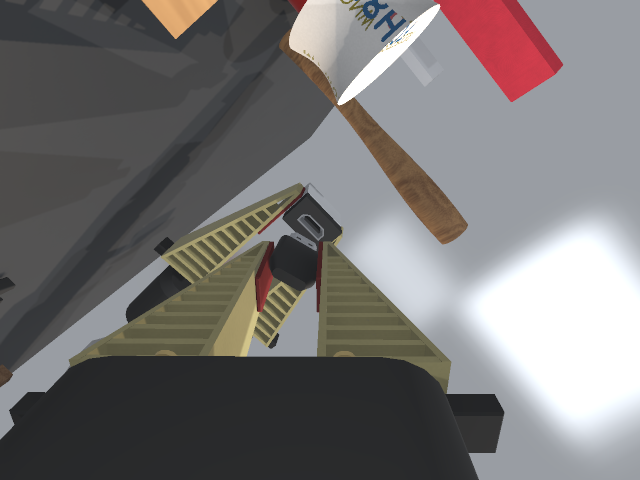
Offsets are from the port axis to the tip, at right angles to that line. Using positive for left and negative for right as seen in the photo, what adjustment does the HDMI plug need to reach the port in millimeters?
-3 mm

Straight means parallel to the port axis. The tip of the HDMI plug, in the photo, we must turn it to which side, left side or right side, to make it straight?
left

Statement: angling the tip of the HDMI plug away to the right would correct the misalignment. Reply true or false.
false

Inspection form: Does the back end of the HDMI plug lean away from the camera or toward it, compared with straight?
The back end leans 6° away from the camera.

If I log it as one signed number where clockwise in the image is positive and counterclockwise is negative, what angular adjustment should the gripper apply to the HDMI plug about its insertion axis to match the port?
16°

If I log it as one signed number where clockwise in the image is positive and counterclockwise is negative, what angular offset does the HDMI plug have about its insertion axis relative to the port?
-16°
